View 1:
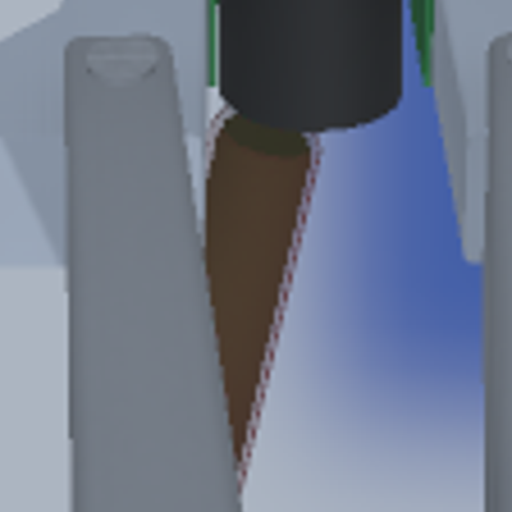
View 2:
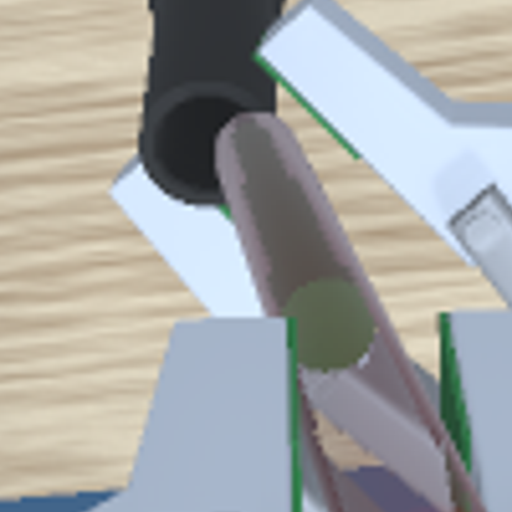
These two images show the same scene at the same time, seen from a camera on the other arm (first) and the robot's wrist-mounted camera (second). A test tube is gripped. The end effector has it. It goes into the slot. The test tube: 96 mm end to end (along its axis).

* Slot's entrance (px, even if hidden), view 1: (311, 87)
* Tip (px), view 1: (268, 127)
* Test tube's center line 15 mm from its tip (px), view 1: (230, 293)
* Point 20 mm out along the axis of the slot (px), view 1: (311, 315)
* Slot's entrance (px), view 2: (208, 144)
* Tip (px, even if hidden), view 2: (255, 151)
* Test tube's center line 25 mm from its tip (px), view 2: (284, 219)
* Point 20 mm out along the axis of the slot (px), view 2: (203, 233)
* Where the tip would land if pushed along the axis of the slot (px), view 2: (255, 145)
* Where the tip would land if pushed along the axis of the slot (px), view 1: (268, 109)
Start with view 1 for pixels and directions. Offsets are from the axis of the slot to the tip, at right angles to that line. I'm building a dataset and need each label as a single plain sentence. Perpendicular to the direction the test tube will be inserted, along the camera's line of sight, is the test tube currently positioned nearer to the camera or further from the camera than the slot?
It is positioned nearer to the camera.
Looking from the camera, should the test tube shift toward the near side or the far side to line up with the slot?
Far side
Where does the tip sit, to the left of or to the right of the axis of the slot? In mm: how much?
Left, 3.5 mm
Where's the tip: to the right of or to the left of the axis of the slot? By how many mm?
Left, 3.5 mm
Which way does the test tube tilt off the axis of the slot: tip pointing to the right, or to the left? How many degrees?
Right, 12°
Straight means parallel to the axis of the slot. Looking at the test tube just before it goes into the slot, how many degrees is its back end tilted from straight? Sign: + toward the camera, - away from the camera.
-3°
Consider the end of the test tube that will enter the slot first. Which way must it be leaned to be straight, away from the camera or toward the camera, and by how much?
Away from the camera, 3°
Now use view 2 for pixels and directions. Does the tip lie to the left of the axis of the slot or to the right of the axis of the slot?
Right
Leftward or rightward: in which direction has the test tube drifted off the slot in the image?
Rightward
